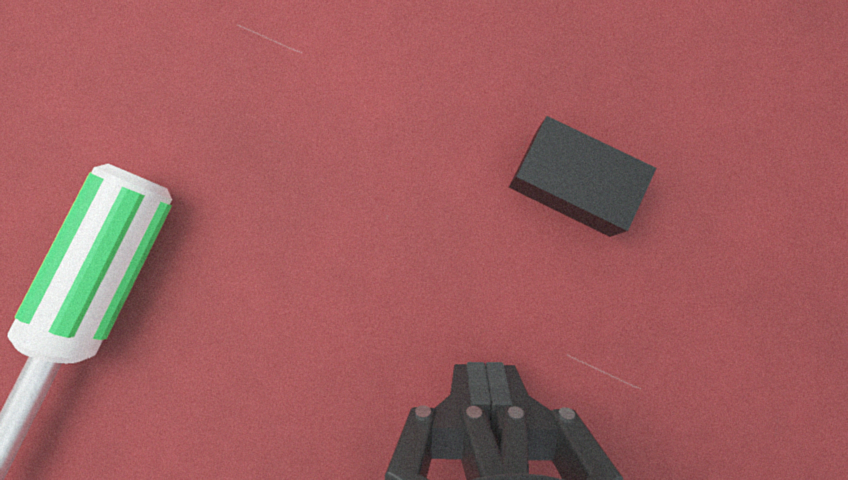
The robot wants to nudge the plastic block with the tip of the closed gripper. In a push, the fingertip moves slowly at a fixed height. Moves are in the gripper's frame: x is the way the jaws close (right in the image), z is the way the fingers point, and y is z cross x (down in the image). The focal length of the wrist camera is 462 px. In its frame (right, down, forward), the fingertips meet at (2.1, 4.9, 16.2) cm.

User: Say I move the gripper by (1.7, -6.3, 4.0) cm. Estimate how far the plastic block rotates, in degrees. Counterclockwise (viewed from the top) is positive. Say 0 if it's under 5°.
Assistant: -30
